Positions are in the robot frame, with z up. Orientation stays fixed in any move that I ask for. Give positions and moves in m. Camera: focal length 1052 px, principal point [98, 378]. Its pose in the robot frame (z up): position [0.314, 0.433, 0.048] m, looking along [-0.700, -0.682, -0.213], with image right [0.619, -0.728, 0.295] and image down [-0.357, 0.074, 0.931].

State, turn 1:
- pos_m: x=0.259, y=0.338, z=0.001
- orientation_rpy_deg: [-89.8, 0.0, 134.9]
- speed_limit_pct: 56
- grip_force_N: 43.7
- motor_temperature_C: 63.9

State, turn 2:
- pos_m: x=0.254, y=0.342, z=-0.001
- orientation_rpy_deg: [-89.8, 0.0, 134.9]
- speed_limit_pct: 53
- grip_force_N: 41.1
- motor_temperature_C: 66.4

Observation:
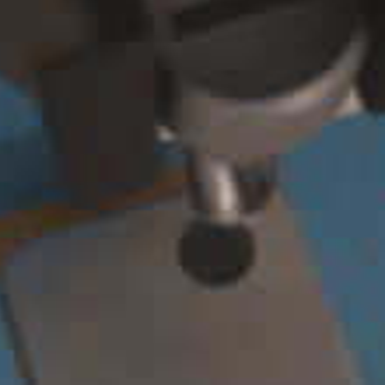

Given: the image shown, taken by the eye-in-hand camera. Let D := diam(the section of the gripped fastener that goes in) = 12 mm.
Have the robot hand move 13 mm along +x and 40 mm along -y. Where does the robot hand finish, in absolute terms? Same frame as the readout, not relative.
x=0.267, y=0.302, z=-0.001
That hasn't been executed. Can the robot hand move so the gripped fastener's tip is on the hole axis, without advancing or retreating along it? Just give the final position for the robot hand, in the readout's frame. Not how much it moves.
x=0.254, y=0.342, z=-0.001
